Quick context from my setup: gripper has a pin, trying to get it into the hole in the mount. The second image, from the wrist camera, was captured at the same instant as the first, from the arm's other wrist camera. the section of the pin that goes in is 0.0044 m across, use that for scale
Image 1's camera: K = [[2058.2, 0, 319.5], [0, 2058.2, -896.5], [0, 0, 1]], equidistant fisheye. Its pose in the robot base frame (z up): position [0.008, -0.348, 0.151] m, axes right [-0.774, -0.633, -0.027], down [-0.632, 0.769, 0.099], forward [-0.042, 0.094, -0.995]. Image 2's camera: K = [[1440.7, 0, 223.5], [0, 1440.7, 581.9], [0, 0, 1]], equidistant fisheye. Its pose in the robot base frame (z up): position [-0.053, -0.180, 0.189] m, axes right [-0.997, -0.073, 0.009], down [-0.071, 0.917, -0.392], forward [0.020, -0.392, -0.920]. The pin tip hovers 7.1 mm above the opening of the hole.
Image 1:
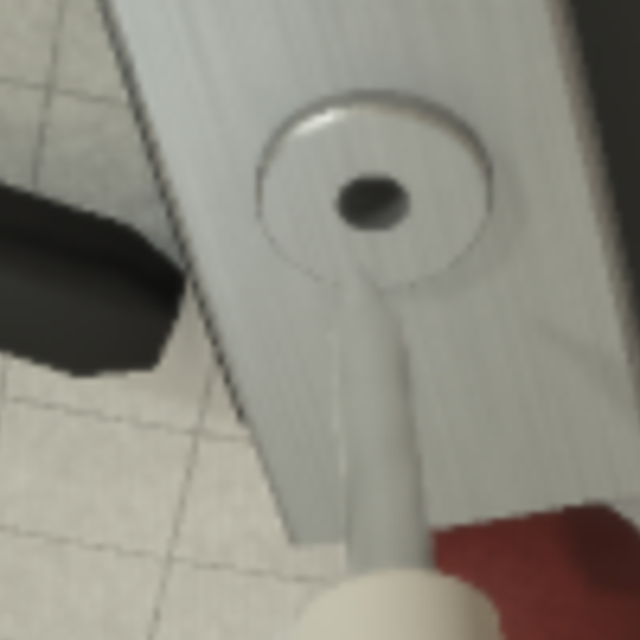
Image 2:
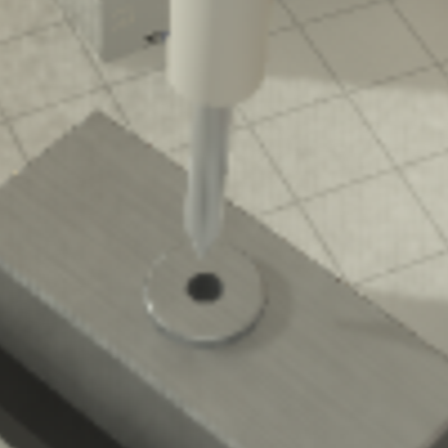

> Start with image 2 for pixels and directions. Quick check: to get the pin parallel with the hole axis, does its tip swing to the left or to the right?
right
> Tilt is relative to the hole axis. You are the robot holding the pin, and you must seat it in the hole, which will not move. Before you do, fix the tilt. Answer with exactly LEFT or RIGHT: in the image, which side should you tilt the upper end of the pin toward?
LEFT
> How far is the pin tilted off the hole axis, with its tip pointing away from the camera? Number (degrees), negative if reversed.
-2
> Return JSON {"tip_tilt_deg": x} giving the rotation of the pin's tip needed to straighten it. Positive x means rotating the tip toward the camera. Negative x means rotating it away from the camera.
{"tip_tilt_deg": -2}
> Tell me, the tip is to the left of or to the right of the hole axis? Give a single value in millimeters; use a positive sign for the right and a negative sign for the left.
-0.5
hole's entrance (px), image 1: [373, 203]
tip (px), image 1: [362, 270]
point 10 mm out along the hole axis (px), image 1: [372, 296]
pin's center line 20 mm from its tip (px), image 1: [382, 484]
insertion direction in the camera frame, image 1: [0.03, -0.10, 0.99]
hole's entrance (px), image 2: [205, 287]
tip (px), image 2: [201, 258]
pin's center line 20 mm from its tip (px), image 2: [209, 147]
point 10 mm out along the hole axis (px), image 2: [205, 240]
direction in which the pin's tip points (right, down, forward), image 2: [-0.06, 0.43, 0.90]
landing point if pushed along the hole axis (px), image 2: [201, 291]
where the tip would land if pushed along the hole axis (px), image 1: [363, 205]
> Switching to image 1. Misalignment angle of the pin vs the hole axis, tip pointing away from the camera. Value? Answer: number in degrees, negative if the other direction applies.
0
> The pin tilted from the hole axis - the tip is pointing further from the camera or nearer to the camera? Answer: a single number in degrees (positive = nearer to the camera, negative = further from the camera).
0
